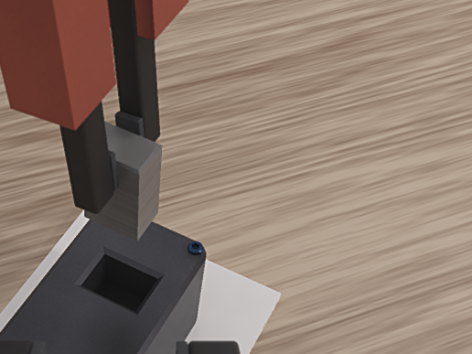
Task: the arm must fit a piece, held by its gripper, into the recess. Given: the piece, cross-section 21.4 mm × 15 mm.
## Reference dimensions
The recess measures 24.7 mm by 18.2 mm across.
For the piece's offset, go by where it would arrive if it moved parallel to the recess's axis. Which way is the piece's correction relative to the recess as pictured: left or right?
Left
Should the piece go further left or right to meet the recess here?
left
